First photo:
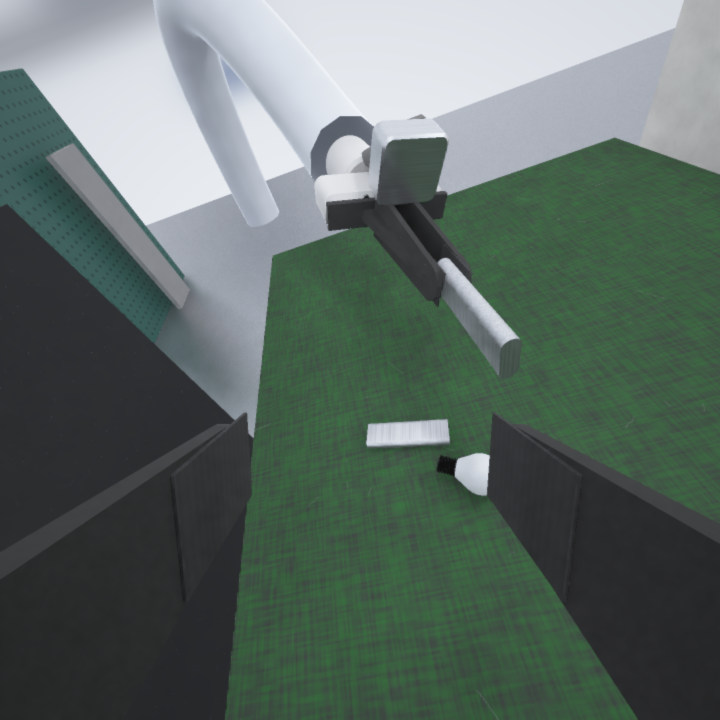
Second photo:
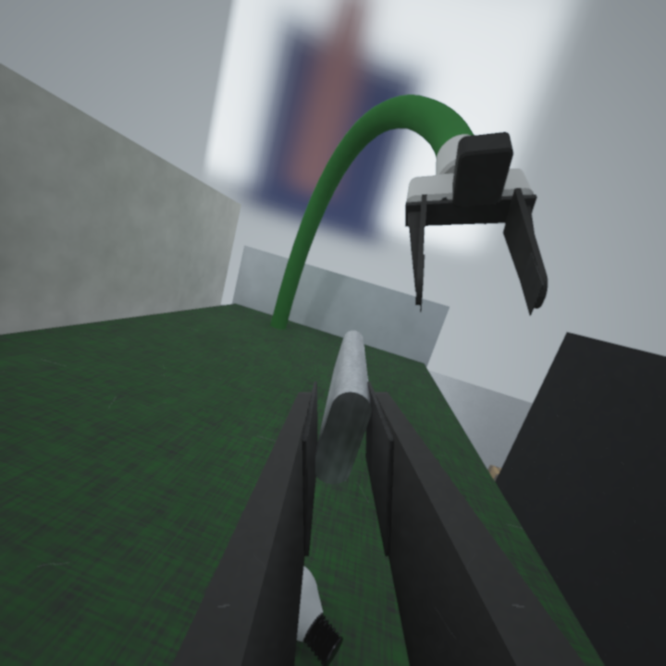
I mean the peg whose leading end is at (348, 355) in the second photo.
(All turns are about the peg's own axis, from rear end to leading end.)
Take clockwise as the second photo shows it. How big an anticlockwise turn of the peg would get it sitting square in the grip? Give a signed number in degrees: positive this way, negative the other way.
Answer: 16
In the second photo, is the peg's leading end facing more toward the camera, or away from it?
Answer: Away
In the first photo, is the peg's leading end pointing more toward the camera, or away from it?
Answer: Toward
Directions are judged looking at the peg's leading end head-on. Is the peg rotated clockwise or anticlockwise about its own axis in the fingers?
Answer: Anticlockwise
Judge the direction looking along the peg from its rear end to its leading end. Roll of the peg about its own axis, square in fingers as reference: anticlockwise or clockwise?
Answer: Clockwise
